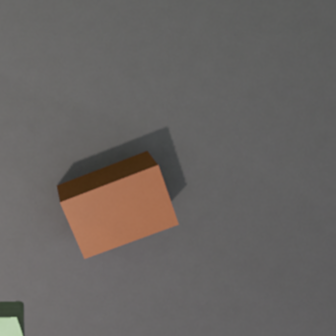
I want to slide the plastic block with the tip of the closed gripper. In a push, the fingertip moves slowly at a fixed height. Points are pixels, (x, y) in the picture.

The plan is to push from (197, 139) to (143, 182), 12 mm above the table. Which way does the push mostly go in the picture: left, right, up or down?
left

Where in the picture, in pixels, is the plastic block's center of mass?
(116, 204)

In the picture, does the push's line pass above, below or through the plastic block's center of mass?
Through it

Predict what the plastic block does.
It slides along with almost no turn.
